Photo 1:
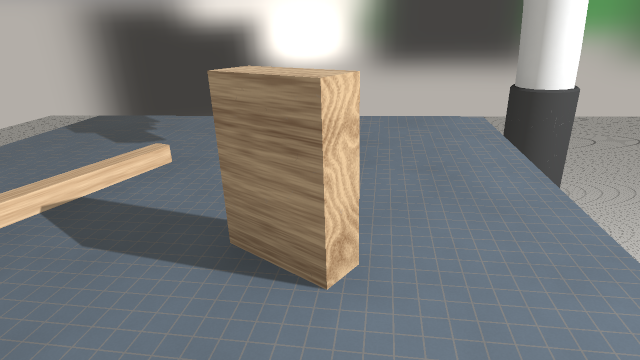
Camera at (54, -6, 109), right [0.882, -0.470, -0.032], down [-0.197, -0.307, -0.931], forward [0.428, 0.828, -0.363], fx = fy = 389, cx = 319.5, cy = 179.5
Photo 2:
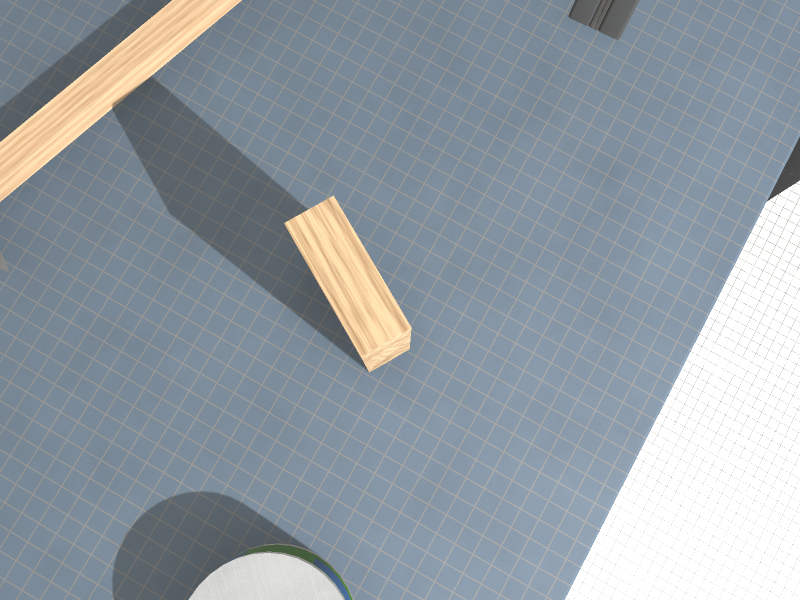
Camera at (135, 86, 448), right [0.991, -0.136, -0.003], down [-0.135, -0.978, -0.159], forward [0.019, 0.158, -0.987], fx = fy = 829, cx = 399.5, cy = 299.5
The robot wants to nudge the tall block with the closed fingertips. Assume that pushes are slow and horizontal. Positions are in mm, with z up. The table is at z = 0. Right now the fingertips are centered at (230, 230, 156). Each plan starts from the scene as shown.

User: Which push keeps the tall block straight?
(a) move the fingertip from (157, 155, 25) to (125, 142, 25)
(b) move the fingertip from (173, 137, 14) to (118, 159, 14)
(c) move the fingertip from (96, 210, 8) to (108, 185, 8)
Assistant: (c)
